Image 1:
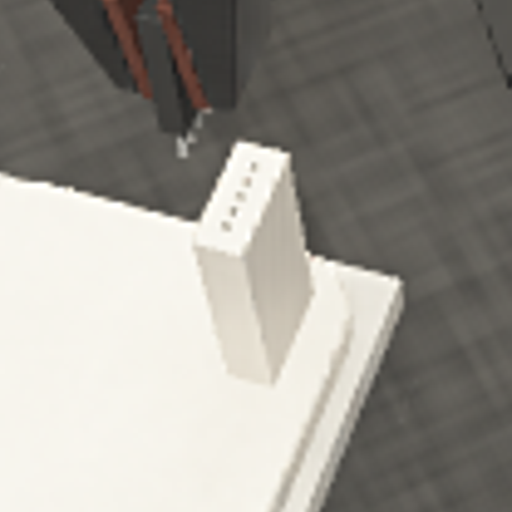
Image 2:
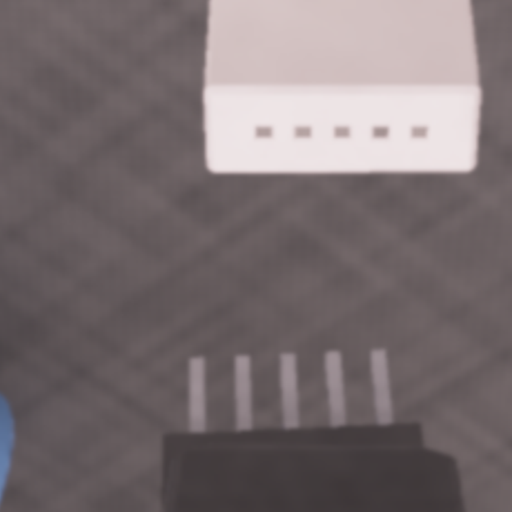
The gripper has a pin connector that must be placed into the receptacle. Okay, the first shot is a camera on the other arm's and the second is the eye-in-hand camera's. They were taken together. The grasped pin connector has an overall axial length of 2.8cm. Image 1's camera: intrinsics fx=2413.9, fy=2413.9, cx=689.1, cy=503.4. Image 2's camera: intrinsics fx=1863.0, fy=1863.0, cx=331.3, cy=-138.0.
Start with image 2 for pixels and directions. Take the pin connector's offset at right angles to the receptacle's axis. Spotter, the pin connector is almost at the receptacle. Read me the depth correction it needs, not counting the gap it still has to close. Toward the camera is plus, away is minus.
-1.5 mm
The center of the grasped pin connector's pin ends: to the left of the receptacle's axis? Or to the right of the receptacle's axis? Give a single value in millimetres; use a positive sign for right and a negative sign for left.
-3.4
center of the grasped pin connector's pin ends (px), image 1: (199, 125)
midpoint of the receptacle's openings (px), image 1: (239, 196)
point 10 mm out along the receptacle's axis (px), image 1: (230, 152)
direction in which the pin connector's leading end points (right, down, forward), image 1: [-0.05, 0.50, 0.86]
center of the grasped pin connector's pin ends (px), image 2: (287, 358)
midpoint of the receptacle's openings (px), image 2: (342, 133)
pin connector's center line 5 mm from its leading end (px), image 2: (291, 432)
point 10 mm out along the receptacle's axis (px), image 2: (344, 247)
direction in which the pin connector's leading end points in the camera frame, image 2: [-0.06, -0.58, 0.81]
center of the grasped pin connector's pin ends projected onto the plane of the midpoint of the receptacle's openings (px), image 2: (289, 117)
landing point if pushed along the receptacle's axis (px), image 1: (220, 213)
